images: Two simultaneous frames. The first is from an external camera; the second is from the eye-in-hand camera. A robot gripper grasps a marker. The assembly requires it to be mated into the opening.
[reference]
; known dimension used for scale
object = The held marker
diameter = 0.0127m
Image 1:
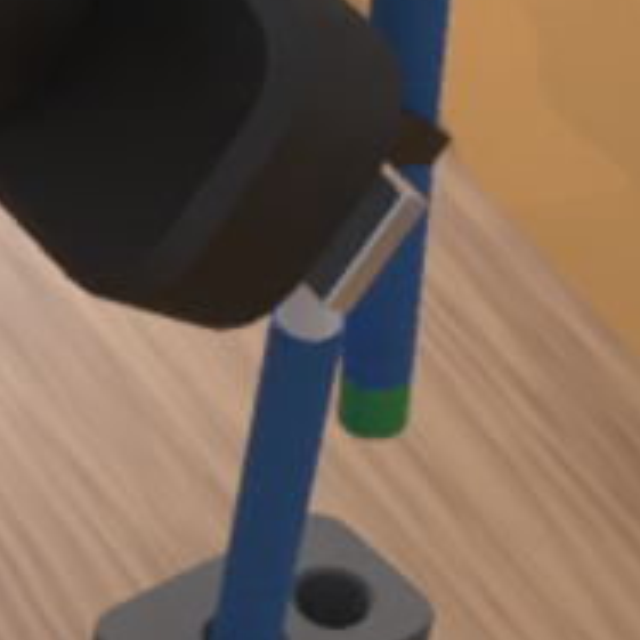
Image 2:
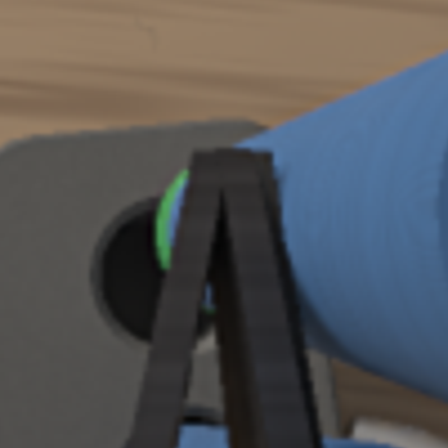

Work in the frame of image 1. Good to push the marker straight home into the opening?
No. Tilt the marker's rear end 5.1° right, pivoting on its leading end. Then push it straight in.
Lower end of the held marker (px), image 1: (372, 419)
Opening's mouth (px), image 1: (332, 597)
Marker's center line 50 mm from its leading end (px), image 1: (391, 203)
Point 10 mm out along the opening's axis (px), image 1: (340, 559)
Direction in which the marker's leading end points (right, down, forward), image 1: [0.04, 0.74, 0.67]
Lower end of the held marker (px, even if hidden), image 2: (235, 234)
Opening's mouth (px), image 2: (170, 276)
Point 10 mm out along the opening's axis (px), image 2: (182, 269)
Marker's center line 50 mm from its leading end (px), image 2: (345, 231)
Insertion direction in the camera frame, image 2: [0.00, 0.26, 0.96]
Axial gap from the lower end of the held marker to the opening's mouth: 45 mm
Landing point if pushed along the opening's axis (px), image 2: (170, 273)
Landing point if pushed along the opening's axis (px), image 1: (333, 597)
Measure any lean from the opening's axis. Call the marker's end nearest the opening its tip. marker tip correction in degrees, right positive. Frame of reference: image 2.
-2.2
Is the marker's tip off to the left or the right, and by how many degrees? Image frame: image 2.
The right, 2.2°
